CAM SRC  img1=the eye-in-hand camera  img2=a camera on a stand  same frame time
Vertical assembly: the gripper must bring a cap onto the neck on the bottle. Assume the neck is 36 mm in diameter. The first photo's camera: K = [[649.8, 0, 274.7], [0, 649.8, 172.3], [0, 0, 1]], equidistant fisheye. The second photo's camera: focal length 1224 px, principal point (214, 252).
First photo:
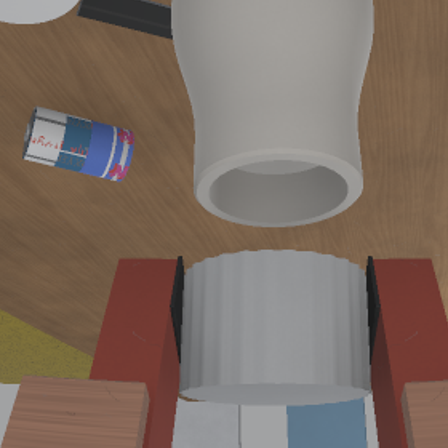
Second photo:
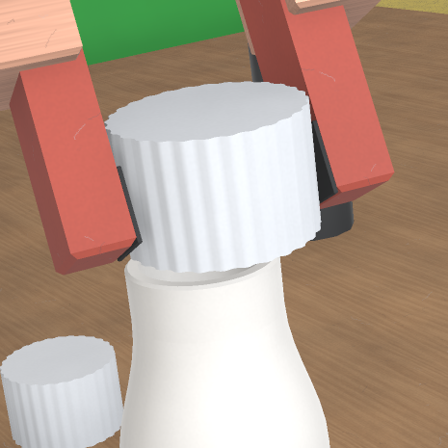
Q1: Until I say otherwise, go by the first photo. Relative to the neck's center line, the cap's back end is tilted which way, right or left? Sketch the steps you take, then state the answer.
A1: Leading end at (275, 279)
20 mm back along its center line: (275, 364)
If it were straight, that would be at (277, 364)
The difference has a component of 2.6 px left
At about 4.52 px/mm, that's 2.6 / 4.52 = 0.6 mm
Its back end leans asin(0.6 / 20) = 2° that way, so its leading end points right
Answer: Left
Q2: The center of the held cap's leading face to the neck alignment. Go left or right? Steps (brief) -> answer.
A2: Leading end at (275, 279), neck at (278, 194)
Gap along the axis ≈ 12.1 mm
Pushed straight on, it lands at (273, 231)
Its miss has a component of 6.0 px left
Scale that way ≈ 4.45 px/mm
Offset = 6.0 / 4.45 = 1.3 mm
Answer: Right
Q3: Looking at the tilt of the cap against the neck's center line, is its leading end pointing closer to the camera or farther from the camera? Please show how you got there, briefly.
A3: Leading end at (275, 279)
20 mm back along its center line: (275, 364)
If it were straight, that would be at (277, 364)
The difference has a component of 0.5 px farther from the camera
At about 0.88 px/mm, that's 0.5 / 0.88 = 0.6 mm
Its back end leans asin(0.6 / 20) = 2° that way, so its leading end points closer to the camera
Answer: Closer
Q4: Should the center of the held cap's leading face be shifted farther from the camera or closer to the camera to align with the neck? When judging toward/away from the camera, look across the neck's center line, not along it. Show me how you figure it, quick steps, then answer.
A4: The first photo: leading end at (275, 279), neck at (278, 194)
The second photo: leading end at (222, 232), neck at (201, 257)
Let g be the gap along the axis, d the offset away from the first photo's camera, and s the offset to the right in the first photo
s ≈ -1.4 mm
In the first photo it looks 19.7 mm out along the axis: 0.9 g + 0.44 d = 19.7
In the second photo it looks 4.8 mm out along the axis: 0.94 g - 0.32 d + 0.11 s = 4.8
Solving: g = 12.1 mm, d = 20.0 mm
Answer: Closer
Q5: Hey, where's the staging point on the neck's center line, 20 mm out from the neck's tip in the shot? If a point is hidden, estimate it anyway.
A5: (281, 284)
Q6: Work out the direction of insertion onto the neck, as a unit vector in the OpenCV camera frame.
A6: [-0.03, -0.88, 0.47]
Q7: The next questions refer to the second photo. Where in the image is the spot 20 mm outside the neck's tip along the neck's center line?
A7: (191, 174)
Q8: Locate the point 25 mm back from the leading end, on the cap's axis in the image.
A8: (207, 119)
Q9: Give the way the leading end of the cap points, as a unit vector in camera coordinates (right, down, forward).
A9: [0.13, 0.92, 0.37]
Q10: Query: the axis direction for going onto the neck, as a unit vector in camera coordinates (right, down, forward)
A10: [0.11, 0.94, 0.34]
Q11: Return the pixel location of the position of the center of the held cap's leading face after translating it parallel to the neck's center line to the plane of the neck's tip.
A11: (228, 285)
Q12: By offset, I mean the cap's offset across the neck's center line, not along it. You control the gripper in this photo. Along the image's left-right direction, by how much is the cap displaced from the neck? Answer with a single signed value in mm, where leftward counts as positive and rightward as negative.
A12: -5.2 mm
